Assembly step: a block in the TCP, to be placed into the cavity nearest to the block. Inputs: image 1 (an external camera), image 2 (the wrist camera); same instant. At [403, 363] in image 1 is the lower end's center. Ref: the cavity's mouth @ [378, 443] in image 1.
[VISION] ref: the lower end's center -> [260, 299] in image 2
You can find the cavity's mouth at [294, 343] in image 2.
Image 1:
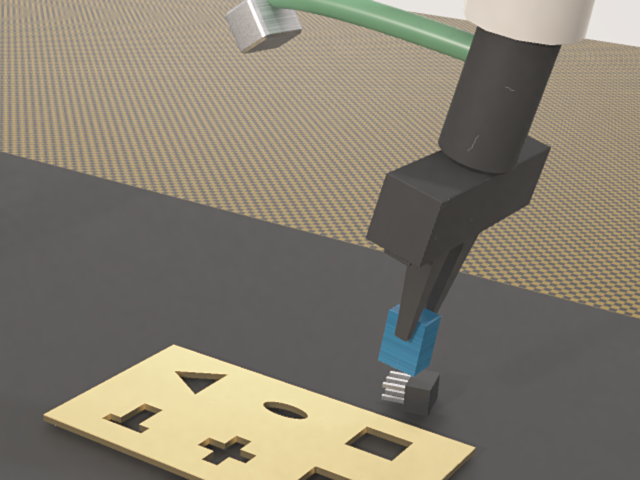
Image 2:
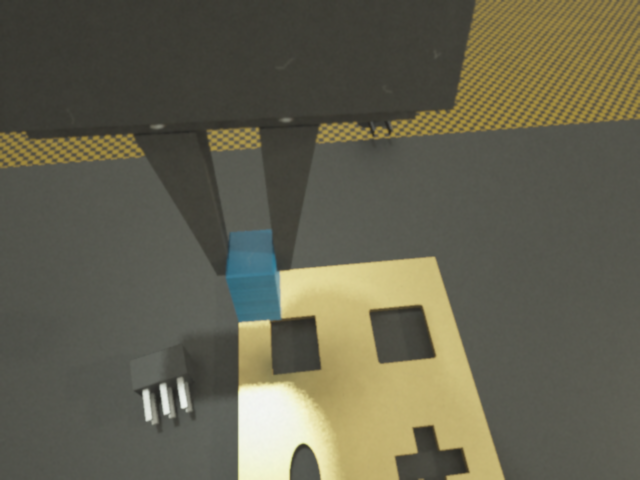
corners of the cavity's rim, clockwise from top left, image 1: [343, 444], [366, 426], [413, 442], [391, 461]
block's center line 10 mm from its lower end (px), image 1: [407, 348]
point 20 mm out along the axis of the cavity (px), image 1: [381, 411]
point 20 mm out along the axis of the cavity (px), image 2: [292, 329]
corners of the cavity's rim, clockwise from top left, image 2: [269, 319], [315, 314], [321, 369], [271, 375]
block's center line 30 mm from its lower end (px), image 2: [251, 255]
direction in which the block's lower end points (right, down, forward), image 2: [0.01, 0.67, 0.74]
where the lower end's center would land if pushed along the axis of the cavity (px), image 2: [270, 337]
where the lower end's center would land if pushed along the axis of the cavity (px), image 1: [397, 437]
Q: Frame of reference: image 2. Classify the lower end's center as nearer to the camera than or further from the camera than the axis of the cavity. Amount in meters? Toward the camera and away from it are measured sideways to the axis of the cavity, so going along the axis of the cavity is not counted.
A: further, 0.0061 m
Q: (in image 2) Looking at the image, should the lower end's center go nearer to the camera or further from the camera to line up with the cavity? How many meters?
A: nearer, 0.0061 m
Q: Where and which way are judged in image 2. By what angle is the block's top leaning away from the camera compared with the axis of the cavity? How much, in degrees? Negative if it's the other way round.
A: 8
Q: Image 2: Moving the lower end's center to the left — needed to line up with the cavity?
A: no
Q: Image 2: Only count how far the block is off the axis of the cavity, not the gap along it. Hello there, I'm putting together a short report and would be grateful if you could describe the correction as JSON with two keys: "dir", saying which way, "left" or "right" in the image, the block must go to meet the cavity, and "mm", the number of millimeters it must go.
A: {"dir": "right", "mm": 11.8}
